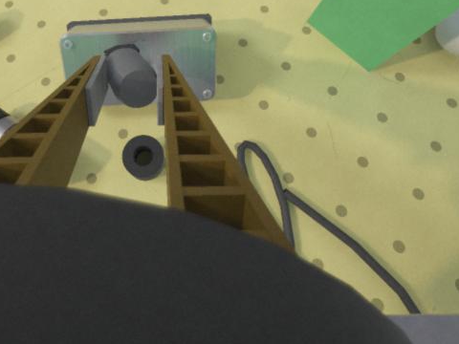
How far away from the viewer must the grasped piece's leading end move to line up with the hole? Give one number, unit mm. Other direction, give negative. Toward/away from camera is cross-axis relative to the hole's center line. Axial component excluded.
+2
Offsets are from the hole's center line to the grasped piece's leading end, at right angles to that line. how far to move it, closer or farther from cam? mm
farther, 2 mm
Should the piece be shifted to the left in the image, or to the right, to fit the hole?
It should be shifted to the right.
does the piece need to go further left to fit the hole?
no
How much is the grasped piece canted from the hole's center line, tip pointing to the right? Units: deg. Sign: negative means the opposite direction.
-16
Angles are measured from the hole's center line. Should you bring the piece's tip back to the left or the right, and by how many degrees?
The right, 16°
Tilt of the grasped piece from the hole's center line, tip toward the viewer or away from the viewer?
Away
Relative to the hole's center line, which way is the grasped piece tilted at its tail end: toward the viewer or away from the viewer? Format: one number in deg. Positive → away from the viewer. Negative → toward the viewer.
-5
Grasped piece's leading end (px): (119, 60)
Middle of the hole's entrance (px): (137, 55)
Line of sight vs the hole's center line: 17 degrees
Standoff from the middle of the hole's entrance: 23 mm
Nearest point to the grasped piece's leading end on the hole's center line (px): (135, 69)
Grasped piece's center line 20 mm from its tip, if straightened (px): (114, 74)
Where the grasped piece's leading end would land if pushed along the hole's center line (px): (123, 47)
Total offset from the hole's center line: 9 mm
